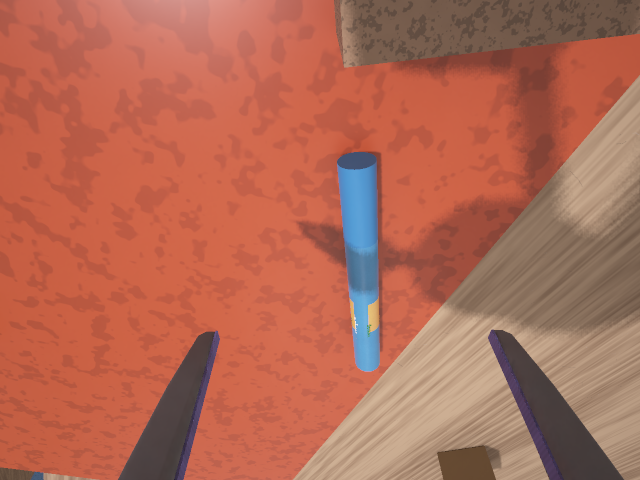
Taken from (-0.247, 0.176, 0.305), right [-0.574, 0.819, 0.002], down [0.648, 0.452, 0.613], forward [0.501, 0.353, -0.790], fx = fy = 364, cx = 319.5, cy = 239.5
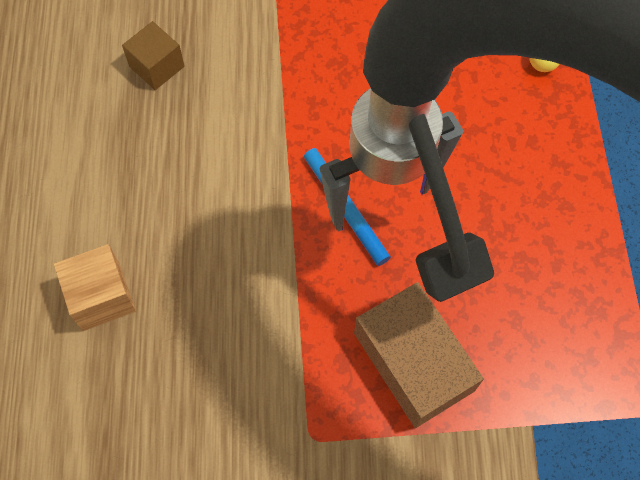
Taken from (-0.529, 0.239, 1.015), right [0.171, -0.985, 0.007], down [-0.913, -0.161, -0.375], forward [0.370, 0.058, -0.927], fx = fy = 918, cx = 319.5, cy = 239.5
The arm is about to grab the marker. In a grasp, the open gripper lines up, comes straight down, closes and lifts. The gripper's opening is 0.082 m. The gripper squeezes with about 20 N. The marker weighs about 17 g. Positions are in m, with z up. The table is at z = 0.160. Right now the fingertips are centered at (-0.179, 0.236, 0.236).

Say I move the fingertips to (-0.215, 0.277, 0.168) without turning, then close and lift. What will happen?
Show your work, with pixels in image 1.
Open fingertips: (372, 200) and (558, 199)
Their height above the table: 0.008 m
Way in: a finger hits the marker at (364, 211).
Answer: A finger hits the marker on the way in.

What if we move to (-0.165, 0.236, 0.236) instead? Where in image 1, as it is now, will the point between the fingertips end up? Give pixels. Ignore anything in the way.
(325, 357)
